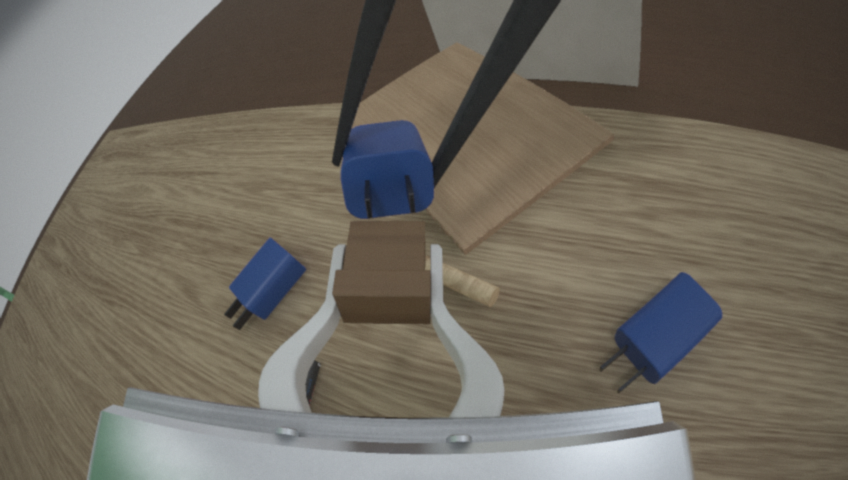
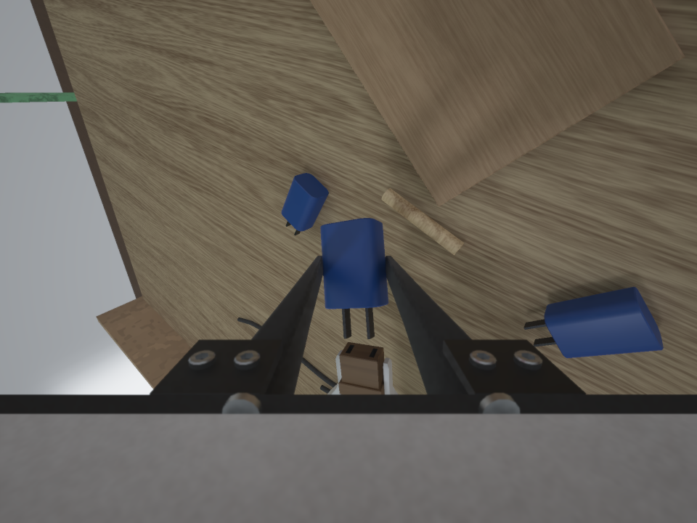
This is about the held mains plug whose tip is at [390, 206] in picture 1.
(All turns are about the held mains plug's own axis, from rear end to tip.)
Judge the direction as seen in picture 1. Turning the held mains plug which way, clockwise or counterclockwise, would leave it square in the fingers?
clockwise
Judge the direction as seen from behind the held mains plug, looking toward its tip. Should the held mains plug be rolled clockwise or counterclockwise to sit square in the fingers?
counterclockwise
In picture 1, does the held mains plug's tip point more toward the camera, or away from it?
toward
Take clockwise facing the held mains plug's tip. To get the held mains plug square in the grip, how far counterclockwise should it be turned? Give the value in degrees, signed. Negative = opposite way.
-25
